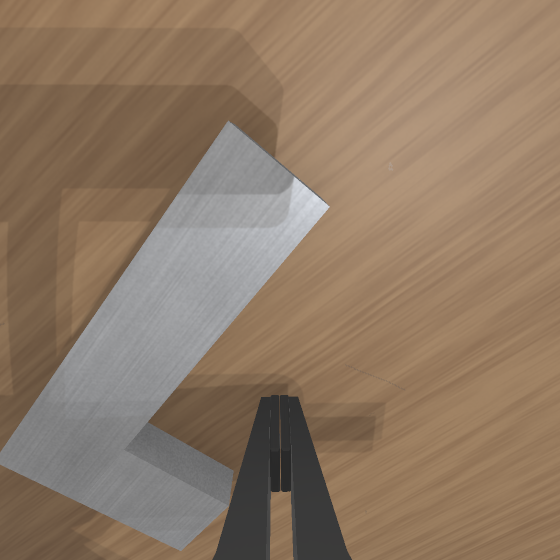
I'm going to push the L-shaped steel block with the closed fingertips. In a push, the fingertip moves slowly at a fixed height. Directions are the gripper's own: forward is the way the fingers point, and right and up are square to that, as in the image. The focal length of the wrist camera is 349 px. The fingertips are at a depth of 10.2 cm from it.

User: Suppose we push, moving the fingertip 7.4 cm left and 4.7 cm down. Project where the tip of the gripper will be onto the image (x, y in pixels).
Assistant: (63, 527)

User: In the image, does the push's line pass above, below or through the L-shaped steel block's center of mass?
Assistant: Below it

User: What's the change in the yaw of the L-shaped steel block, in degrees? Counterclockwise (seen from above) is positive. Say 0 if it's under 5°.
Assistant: -46
